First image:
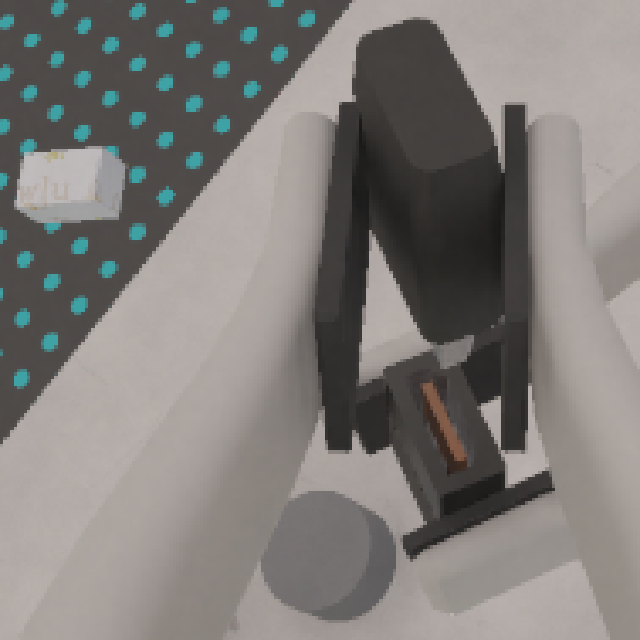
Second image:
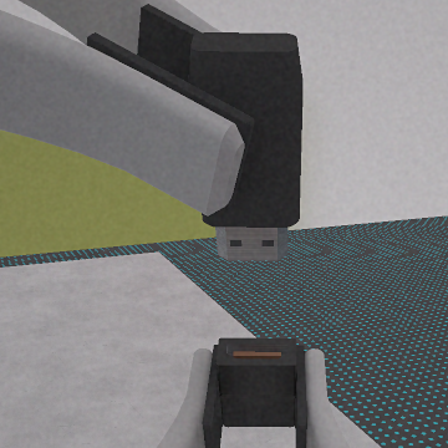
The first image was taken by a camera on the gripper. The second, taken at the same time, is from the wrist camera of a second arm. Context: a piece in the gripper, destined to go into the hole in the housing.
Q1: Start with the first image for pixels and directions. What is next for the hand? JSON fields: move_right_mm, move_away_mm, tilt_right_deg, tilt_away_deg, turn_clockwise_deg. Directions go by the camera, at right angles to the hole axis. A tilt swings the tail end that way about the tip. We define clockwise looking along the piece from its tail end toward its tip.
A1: {"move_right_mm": 0.0, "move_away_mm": 0.0, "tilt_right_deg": 0, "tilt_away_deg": 0, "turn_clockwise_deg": 0}
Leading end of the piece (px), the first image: [437, 309]
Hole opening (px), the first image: [443, 418]
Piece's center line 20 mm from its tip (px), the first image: [431, 209]
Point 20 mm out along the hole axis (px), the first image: [439, 340]
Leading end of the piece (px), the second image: [253, 254]
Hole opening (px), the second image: [257, 351]
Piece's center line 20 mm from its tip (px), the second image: [249, 159]
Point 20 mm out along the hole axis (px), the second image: [254, 282]
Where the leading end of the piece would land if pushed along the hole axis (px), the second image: [256, 351]
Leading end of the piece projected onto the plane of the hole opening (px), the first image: [443, 418]
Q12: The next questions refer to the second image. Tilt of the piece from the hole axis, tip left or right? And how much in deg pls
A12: 0°
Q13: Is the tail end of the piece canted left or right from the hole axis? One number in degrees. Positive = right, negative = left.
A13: 0
